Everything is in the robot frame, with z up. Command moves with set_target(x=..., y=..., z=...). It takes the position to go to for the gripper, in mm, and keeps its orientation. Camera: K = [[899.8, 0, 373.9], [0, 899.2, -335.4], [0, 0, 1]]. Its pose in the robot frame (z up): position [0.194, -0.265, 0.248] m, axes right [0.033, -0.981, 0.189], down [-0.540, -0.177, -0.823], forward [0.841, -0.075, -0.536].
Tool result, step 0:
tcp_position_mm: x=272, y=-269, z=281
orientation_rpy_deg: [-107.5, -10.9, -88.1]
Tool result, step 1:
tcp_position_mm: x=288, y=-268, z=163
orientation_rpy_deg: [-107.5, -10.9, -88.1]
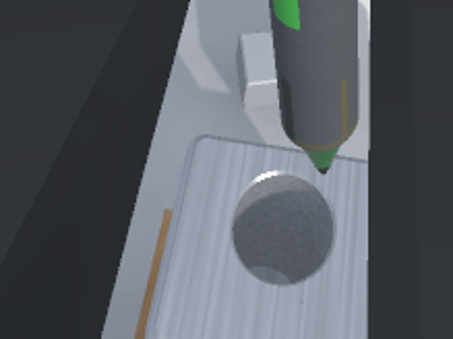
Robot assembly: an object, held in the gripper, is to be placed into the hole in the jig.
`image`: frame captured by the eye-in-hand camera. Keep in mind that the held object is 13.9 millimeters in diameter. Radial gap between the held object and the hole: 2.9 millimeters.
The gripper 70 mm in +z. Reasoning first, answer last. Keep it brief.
Now at x=288, y=-268, z=163
Move by x=0, y=0, z=70
x: 288 + 0 = 288
y: -268 + 0 = -268
z: 163 + 70 = 233
=> set_target(x=288, y=-268, z=233)
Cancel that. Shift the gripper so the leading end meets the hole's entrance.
set_target(x=284, y=-263, z=149)
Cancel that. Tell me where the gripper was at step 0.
x=272, y=-269, z=281
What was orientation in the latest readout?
[-107.5, -10.9, -88.1]
